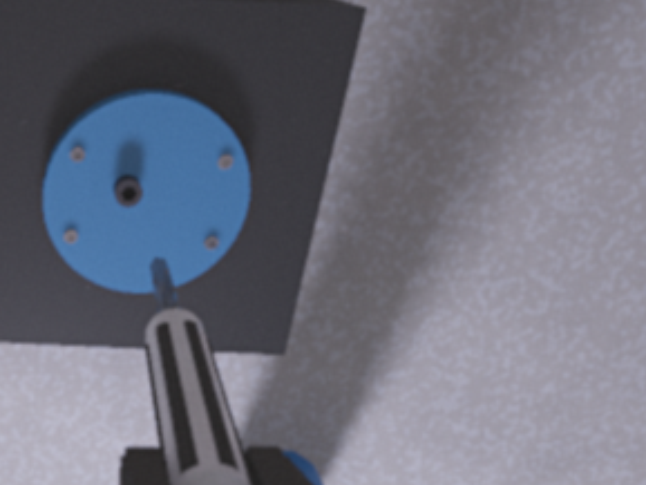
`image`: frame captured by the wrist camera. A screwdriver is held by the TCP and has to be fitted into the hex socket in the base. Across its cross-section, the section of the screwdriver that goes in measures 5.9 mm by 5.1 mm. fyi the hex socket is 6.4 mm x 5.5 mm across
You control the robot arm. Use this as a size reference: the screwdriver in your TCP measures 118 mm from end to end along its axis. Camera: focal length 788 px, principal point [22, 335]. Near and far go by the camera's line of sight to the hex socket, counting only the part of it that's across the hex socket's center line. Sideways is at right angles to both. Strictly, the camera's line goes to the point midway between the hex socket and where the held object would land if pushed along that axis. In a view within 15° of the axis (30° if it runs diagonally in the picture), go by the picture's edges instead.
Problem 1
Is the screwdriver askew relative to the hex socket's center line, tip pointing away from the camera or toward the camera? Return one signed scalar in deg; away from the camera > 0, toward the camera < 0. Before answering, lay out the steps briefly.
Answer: If it were straight, the screwdriver would be seen about 25° from end-on
It's seen about 22° from end-on
Its back end leans 25 - 22 = 3° toward the camera, so its tip points away from the camera
Final answer: +3
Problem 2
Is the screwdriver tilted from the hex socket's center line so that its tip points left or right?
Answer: Right
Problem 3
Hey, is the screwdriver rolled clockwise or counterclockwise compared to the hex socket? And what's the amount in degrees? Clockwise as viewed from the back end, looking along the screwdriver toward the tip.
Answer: Can't tell exactly from this view: probably between 16° clockwise and 20° counterclockwise. A closer look or another angle would help.
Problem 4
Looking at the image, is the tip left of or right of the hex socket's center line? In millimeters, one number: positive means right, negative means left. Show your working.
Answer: Tip at [158, 265], hex socket at [128, 193]
Gap along the axis ≈ 69.7 mm
Pushed straight in, it lands at [132, 193]
Its miss has a component of 3.3 px right
Scale that way ≈ 2.65 px/mm
Offset = 3.3 / 2.65 = 1.2 mm
Final answer: +1.2
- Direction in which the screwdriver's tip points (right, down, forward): [0.07, -0.44, 0.89]
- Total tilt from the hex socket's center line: 4°
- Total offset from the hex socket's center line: 1.3 mm
